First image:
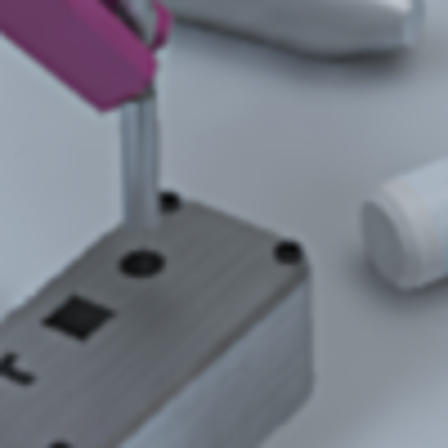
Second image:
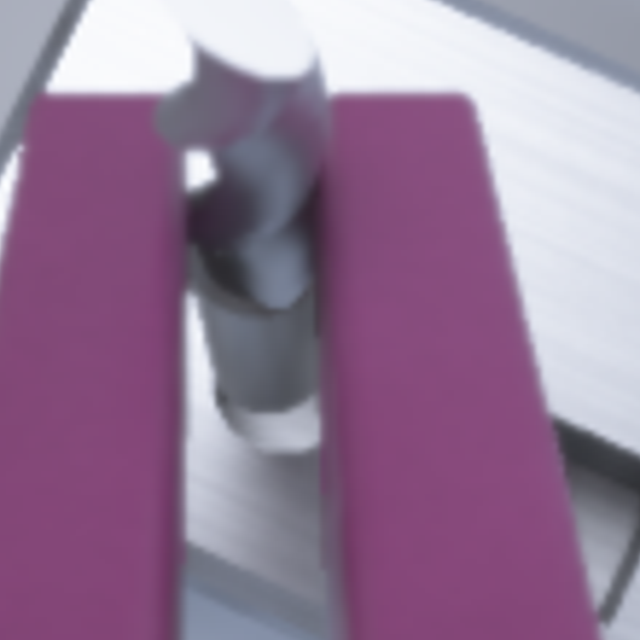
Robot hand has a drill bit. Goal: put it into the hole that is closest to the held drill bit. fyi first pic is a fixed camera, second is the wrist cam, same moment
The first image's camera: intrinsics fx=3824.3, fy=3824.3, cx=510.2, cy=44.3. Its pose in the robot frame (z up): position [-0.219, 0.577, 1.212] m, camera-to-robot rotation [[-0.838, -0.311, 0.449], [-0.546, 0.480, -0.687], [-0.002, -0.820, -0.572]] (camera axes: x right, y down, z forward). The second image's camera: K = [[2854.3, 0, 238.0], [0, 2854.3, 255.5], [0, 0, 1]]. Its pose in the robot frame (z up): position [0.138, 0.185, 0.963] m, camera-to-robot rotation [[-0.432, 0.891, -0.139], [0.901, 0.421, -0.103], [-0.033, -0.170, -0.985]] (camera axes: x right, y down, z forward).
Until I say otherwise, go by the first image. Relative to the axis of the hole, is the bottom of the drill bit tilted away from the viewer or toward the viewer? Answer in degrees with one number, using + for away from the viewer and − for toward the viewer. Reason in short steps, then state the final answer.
If it were straight, the drill bit would be seen about 53° from end-on
It's seen about 52° from end-on
Its rear end leans 53 - 52 = 1° toward the viewer, so its bottom points away from the viewer
Answer: 1
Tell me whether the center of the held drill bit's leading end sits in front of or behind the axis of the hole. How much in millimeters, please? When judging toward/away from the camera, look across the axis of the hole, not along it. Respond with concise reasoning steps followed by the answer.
Bottom at (140,223), hole at (141,264)
Gap along the axis ≈ 8.4 mm
Pushed straight in, it lands at (143,261)
Its miss has a component of 2.0 px away from the viewer
Scale that way ≈ 3.54 px/mm
Offset = 2.0 / 3.54 = 0.6 mm
Answer: 0.6 mm behind
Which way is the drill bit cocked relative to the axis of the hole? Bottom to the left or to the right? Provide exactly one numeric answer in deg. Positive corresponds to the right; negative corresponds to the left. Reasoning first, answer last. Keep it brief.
Bottom at (140,223)
30 mm back along its center line: (137,82)
If it were straight, that would be at (130,82)
The difference has a component of 7.0 px to the right
At about 5.98 px/mm, that's 7.0 / 5.98 = 1.2 mm
Its rear end leans asin(1.2 / 30) = 2° that way, so its bottom points to the left
Answer: -2
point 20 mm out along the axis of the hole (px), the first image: (135,171)
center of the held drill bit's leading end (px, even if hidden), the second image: (269,357)
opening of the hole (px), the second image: (283,380)
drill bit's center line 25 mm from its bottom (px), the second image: (258,260)
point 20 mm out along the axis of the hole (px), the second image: (276,329)
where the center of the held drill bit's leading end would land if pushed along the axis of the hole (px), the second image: (272,377)
